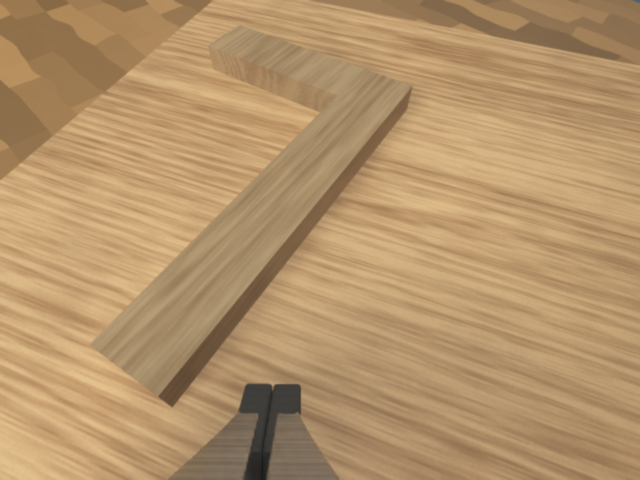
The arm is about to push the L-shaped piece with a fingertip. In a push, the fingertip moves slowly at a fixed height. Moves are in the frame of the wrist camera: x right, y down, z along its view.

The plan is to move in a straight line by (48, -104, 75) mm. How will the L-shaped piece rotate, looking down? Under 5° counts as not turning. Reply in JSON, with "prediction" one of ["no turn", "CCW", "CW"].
{"prediction": "no turn"}

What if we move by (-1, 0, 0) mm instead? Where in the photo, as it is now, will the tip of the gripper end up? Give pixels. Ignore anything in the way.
(268, 406)
